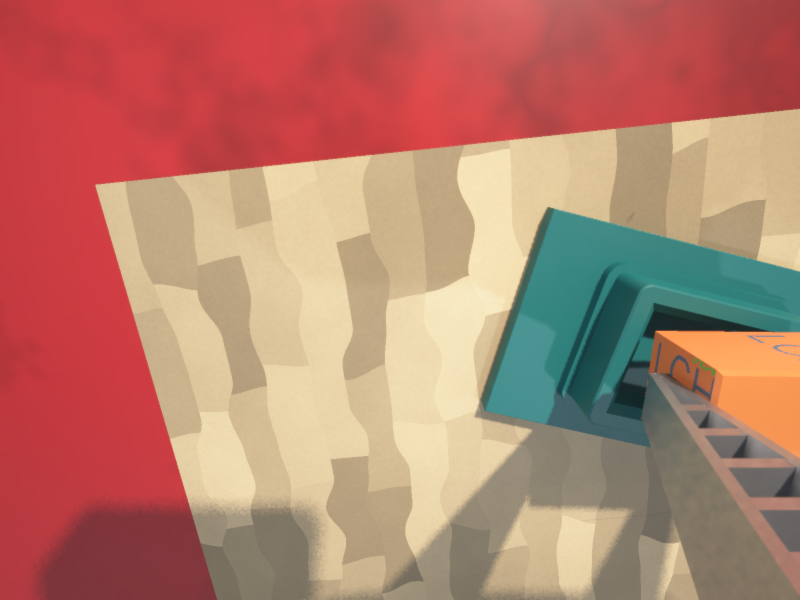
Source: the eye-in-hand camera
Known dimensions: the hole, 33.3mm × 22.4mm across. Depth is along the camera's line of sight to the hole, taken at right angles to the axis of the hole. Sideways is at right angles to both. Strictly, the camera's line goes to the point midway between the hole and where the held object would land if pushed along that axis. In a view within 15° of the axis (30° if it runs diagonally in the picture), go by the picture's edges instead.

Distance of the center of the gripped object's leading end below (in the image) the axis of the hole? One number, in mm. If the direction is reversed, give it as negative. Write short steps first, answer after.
Leading end at x=721, y=375, hole at x=709, y=378
Gap along the axis ≈ 2.5 mm
Pushed straight in, it lands at x=713, y=370
Its miss has a component of 9.3 px up in the image
Scale that way ≈ 4.84 px/mm
Offset = 9.3 / 4.84 = 1.9 mm
So: -1.9
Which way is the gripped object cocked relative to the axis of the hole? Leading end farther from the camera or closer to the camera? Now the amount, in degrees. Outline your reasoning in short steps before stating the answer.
If it were straight, the gripped object would be seen about 43° from end-on
It's seen about 41° from end-on
Its back end leans 43 - 41 = 2° closer to the camera, so its leading end points farther from the camera
So: 2° farther
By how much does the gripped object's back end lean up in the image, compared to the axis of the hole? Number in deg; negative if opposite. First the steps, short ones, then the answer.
Leading end at x=721, y=375
10 mm back along its center line: x=756, y=398
If it were straight, that would be at x=757, y=399
The difference has a component of 0.6 px up in the image
At about 5.59 px/mm, that's 0.6 / 5.59 = 0.1 mm
Its back end leans asin(0.1 / 10) = 1° that way, so its leading end points down in the image
So: +1
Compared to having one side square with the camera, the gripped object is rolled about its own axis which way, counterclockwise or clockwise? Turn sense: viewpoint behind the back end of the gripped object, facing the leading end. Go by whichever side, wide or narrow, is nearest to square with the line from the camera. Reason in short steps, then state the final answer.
Across its leading end, its midline runs from x=713, y=415 to x=729, y=334
Square to the camera, that would run from x=691, y=409 to x=752, y=340
So it's rolled about 32° counterclockwise
So: counterclockwise
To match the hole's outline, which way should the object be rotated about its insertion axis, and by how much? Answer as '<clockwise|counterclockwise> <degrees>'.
clockwise 14
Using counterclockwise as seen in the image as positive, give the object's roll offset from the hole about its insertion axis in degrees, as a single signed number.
14
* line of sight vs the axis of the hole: 43°
